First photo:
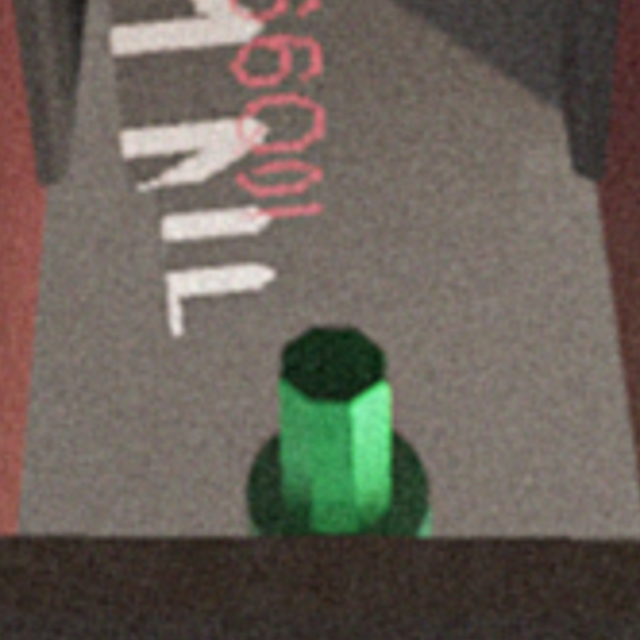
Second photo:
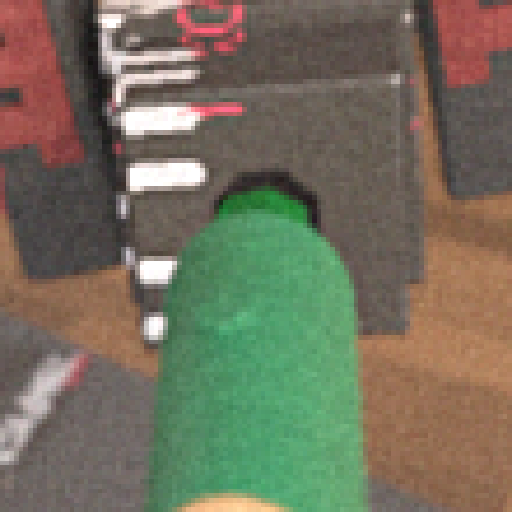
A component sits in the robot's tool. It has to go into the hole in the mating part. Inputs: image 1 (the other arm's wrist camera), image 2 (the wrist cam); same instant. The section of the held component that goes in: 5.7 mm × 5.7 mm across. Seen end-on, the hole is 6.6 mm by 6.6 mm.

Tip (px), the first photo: (332, 363)
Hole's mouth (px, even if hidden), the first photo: (321, 203)
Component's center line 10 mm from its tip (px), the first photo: (337, 493)
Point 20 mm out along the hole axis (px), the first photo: (332, 470)
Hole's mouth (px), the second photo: (266, 221)
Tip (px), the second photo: (260, 236)
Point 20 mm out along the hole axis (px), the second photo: (264, 367)
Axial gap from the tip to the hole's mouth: 8.7 mm
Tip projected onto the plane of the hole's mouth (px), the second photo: (262, 178)
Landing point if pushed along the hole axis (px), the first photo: (327, 240)
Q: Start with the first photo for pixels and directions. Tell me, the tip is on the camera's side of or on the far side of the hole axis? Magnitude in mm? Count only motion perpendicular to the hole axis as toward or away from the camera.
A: 2.8 mm to the camera's side
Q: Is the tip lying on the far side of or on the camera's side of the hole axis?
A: Camera's side
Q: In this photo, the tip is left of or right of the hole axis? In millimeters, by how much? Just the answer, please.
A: 0.3 mm right
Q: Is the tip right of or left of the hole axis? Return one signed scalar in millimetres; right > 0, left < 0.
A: 0.3
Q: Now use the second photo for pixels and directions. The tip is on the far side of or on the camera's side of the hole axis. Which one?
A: Camera's side
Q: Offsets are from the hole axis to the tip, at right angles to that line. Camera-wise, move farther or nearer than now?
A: Farther
